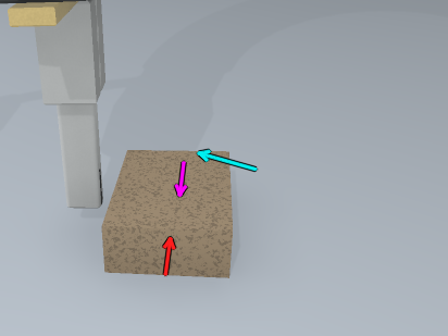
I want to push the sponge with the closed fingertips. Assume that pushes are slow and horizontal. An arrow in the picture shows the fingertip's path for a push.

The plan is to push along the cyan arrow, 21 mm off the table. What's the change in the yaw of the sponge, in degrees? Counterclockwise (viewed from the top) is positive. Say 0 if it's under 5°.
22
